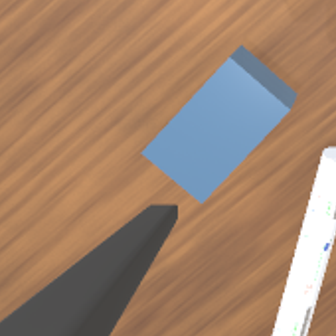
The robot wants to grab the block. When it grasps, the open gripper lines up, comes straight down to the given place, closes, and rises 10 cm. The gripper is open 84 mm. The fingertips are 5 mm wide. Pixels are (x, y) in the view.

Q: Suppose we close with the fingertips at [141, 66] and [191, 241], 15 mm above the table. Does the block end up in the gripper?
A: No
